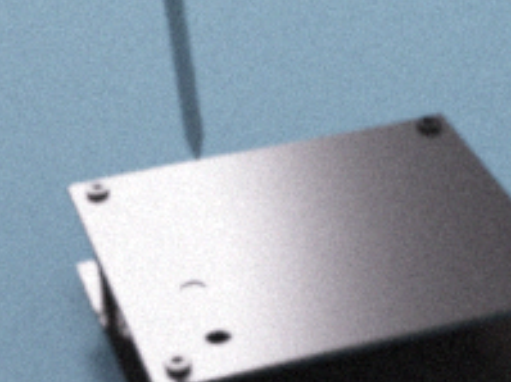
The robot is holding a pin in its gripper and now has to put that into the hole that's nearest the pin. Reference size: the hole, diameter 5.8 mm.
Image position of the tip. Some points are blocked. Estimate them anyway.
[198, 162]

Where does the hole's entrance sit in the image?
[218, 337]

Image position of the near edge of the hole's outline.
[218, 346]

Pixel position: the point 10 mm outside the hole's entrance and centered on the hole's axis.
[214, 293]

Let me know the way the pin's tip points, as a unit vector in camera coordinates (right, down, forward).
[0.10, 0.79, 0.61]

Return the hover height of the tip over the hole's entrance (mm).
38.3 mm

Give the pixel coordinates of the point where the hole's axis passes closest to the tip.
[202, 161]

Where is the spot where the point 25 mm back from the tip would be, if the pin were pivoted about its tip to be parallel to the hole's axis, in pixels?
[186, 32]

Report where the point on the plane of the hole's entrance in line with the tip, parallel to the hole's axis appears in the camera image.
[213, 338]

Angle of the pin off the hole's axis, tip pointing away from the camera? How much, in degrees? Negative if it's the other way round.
1

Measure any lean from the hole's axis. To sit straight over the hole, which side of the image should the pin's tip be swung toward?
Left
